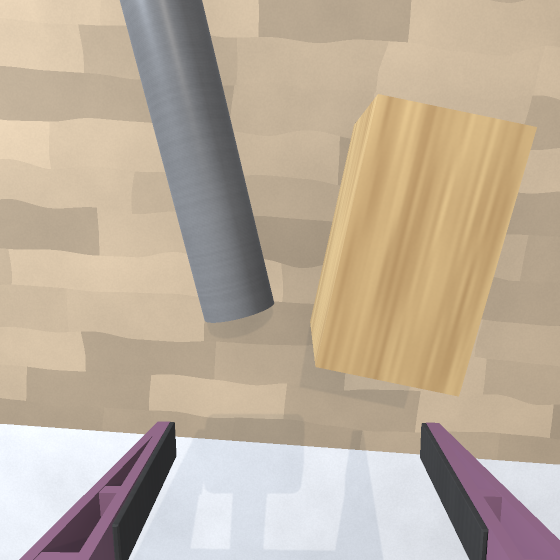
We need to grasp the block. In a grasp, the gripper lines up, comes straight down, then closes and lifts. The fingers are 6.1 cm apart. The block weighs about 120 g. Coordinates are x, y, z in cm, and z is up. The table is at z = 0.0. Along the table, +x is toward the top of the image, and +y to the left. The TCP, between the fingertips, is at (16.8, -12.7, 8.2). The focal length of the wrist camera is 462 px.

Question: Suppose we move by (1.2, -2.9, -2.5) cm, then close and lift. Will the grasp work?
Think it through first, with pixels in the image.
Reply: Open fingertips: (292, 359) and (499, 359)
Their height above the table: 5.7 cm
Way in: clear.
Between the pads: nothing. They close 0.4 cm short of it.
Answer: No.
